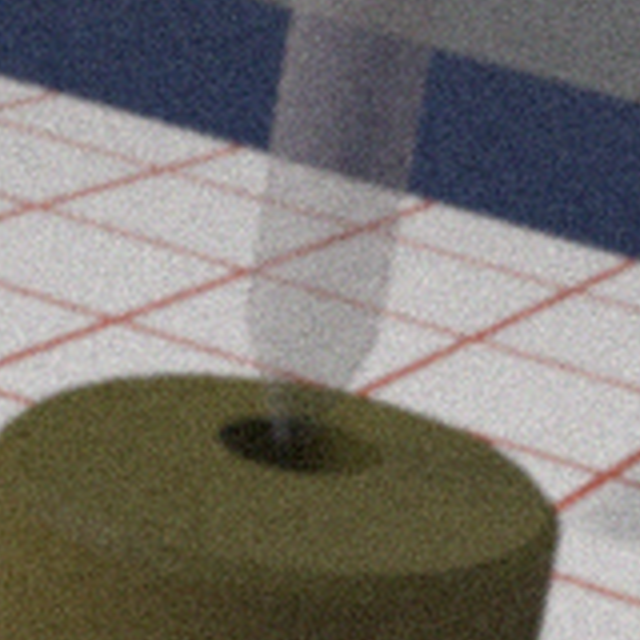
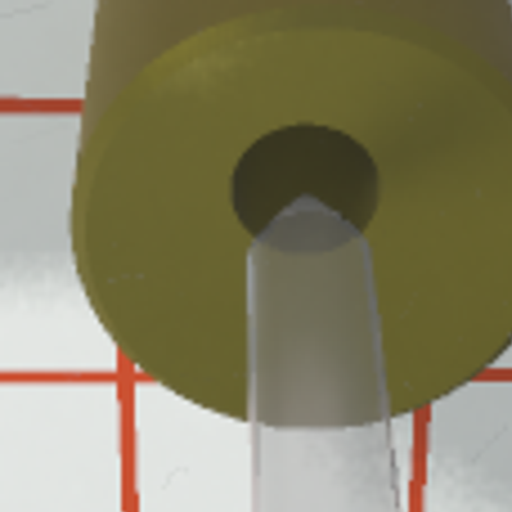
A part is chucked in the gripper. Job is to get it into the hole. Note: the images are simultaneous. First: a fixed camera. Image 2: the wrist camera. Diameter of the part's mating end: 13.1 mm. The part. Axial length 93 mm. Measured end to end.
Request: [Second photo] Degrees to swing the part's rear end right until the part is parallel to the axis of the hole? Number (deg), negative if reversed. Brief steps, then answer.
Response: Tip at [306, 208]
50 mm back along its center line: [325, 493]
If it were straight, that would be at [325, 493]
The difference has a component of 0.0 px right
At about 11.31 px/mm, that's 0.0 / 11.31 = 0.0 mm
Its rear end leans asin(0.0 / 50) = 0° that way
=> 0
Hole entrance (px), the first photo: [299, 445]
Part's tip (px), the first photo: [293, 438]
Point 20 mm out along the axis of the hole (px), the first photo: [331, 252]
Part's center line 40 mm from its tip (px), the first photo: [359, 43]
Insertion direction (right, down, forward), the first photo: [-0.19, 0.95, 0.25]
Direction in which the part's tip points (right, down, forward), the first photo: [-0.19, 0.95, 0.25]
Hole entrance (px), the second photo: [305, 190]
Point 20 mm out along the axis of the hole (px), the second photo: [312, 289]
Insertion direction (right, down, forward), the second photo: [-0.08, -0.57, 0.82]
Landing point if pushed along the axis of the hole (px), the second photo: [305, 203]
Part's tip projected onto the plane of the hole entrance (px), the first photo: [291, 448]
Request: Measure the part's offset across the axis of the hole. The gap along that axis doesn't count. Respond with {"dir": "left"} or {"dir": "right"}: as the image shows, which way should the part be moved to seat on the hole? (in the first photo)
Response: {"dir": "right"}
